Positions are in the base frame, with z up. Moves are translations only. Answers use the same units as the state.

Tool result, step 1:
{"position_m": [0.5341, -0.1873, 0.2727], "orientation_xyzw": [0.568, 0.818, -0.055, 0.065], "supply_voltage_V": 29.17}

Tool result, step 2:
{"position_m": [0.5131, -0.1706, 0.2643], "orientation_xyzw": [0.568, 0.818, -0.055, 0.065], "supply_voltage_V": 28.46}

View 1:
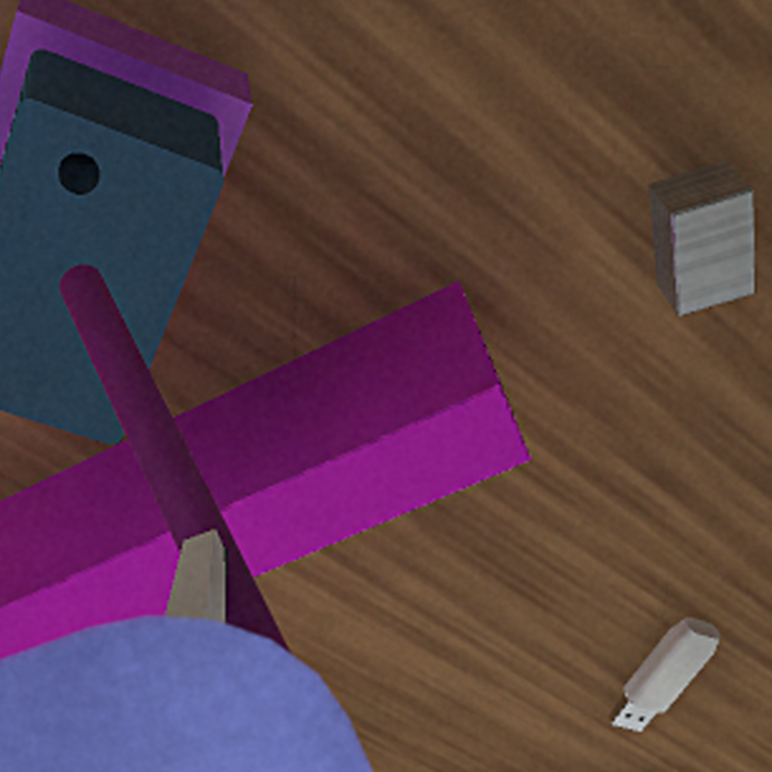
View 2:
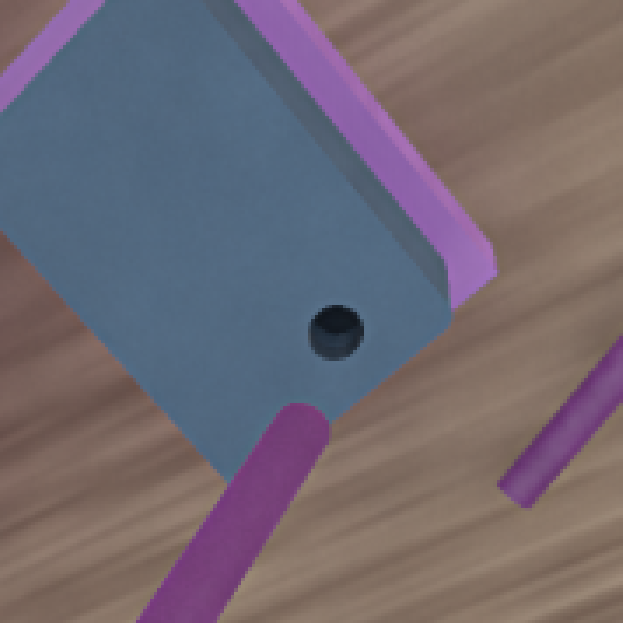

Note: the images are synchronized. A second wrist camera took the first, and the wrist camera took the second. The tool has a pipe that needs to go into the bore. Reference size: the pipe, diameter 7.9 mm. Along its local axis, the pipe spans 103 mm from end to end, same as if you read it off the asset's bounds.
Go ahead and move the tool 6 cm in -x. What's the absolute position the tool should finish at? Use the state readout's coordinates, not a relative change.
[0.4531, -0.1706, 0.2643]

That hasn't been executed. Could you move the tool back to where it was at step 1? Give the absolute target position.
[0.5341, -0.1873, 0.2727]
